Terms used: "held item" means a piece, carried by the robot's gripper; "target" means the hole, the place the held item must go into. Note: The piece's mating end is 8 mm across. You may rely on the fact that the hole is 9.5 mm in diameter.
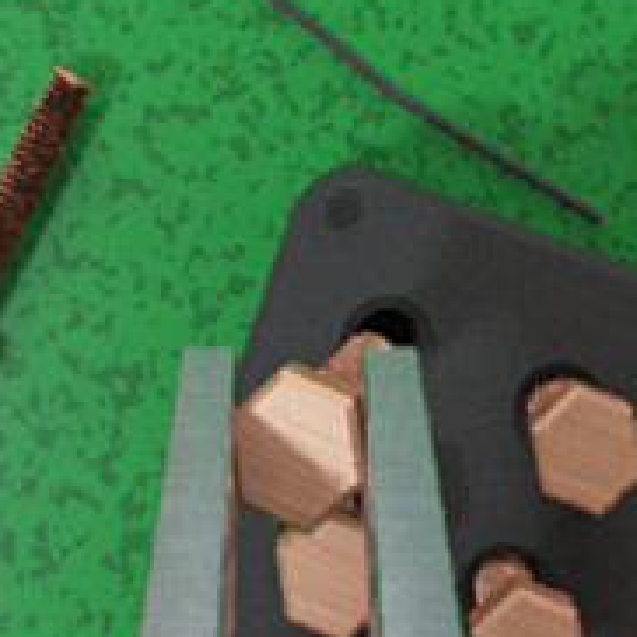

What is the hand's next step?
Tilt the piece's tail end 10.7° right, pivoting on its tip. Move the piece 3.0 mm right. Then slide it straight in.

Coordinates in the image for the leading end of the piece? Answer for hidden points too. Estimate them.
(369, 367)

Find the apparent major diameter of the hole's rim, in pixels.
76 px

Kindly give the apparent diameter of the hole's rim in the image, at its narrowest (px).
70 px

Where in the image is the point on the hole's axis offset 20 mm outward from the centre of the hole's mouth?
(398, 378)

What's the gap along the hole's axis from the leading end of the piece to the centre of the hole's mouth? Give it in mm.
Can't tell exactly from nearly end-on: roughly 4 to 26 mm. A side view would settle it.

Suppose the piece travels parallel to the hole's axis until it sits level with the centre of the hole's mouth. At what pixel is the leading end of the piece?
(365, 350)

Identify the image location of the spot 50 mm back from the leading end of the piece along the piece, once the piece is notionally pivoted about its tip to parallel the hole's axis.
(394, 471)
